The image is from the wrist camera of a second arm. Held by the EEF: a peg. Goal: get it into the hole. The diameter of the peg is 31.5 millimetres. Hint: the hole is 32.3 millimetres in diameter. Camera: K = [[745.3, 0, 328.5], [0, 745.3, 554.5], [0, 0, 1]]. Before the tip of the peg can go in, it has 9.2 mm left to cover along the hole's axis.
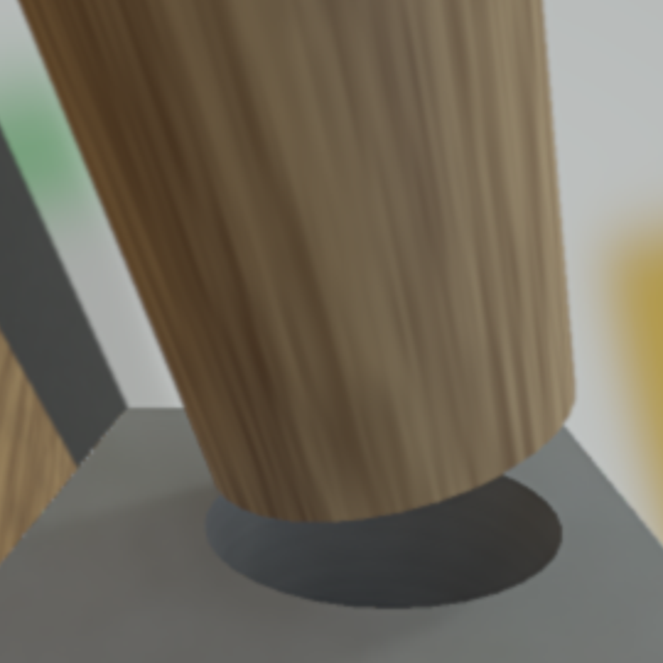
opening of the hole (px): [381, 514]
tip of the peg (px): [385, 416]
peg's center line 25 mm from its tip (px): [304, 87]
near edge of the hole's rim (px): [378, 608]
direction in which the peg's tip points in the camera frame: [0.26, 0.79, 0.55]
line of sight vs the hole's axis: 65 degrees
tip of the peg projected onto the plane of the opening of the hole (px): [381, 513]
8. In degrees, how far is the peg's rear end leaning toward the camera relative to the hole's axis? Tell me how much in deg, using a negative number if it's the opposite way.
7
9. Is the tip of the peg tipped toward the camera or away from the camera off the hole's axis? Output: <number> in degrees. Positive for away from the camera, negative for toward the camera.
7
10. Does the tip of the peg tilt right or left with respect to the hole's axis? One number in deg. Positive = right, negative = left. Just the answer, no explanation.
14
